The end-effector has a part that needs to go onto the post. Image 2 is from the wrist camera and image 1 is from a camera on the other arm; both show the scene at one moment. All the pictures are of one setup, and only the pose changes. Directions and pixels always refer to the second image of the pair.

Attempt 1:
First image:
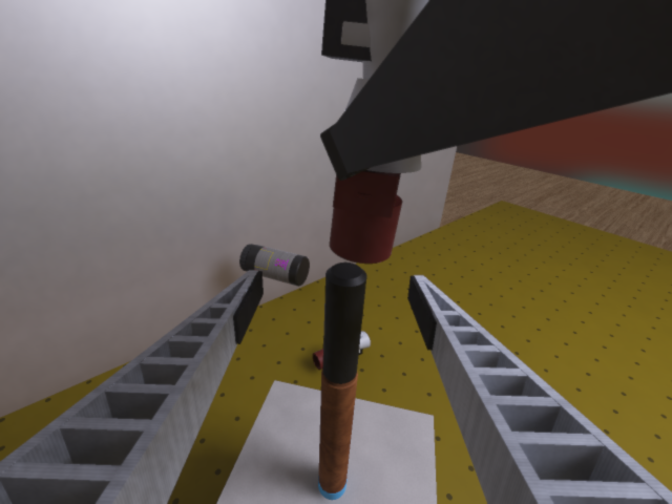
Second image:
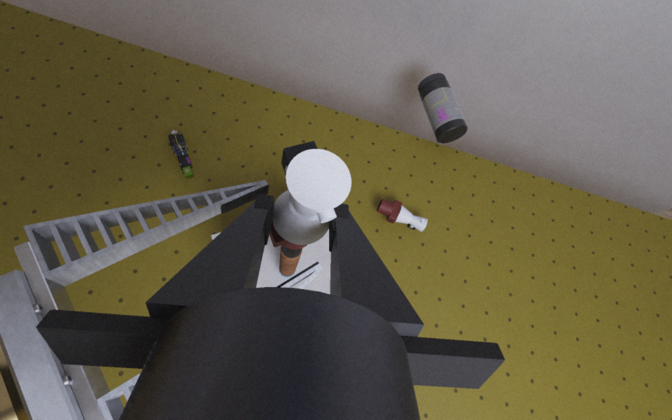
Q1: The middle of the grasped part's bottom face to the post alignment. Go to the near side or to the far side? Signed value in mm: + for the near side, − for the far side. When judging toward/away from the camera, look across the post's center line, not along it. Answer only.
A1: -5.8
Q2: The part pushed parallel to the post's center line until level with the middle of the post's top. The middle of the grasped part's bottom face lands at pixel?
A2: (293, 236)

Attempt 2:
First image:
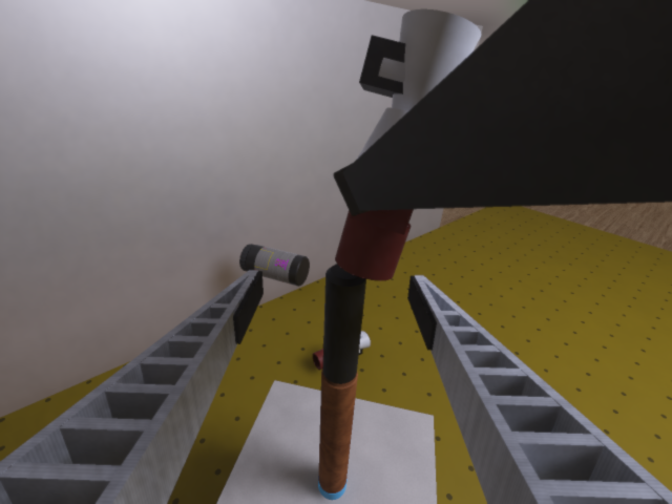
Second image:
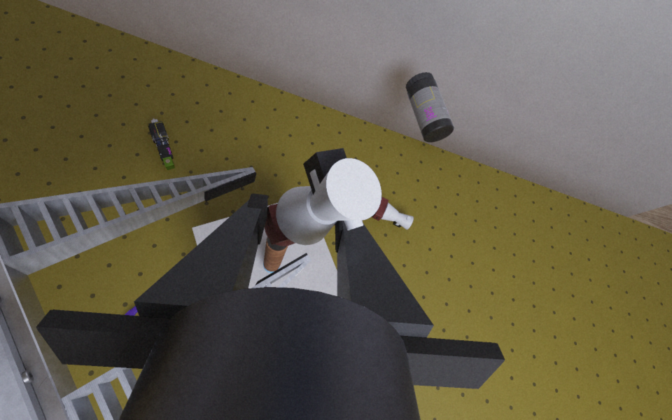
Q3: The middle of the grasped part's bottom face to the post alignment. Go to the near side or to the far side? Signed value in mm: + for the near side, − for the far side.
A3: -7.5
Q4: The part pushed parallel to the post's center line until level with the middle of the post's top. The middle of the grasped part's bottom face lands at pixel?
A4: (282, 229)

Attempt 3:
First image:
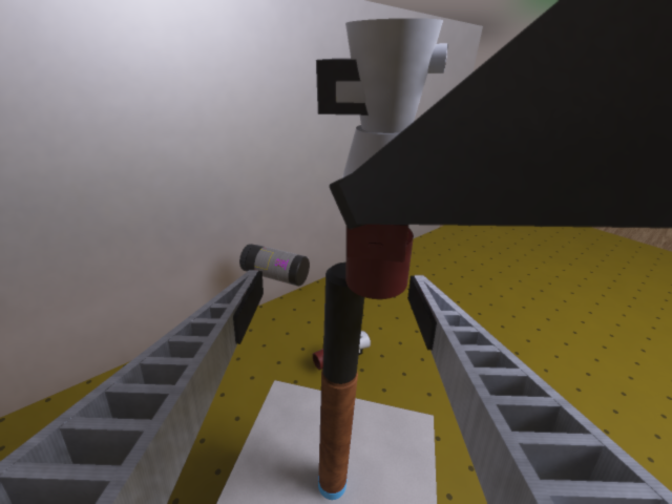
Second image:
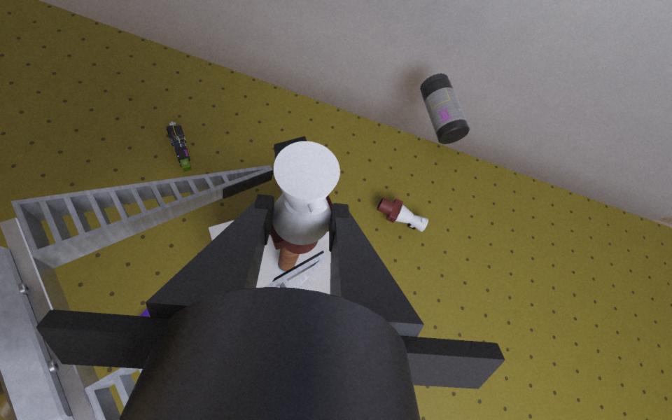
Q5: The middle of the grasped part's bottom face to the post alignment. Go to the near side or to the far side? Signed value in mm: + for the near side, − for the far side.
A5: -12.6
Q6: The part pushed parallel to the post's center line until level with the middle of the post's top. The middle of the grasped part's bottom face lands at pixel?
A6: (299, 235)
